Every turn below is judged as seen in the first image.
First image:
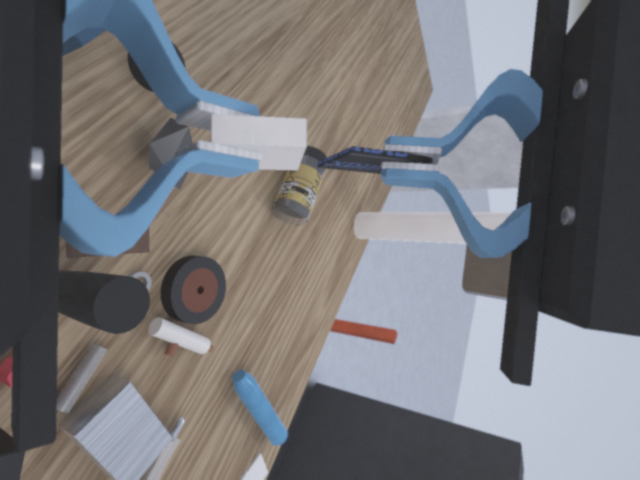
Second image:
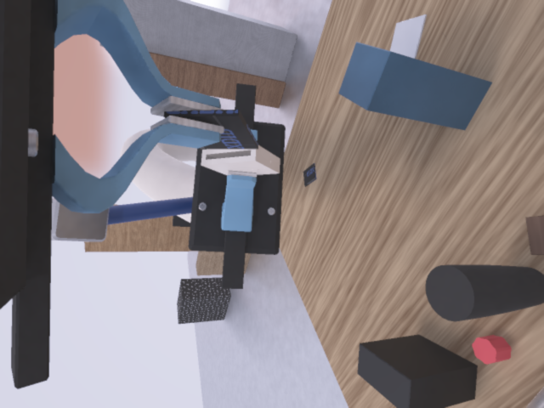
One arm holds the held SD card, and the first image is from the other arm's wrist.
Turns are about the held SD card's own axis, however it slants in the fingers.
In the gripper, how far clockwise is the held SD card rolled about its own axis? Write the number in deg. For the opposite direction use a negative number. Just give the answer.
-2
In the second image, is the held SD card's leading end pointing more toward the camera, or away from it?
away
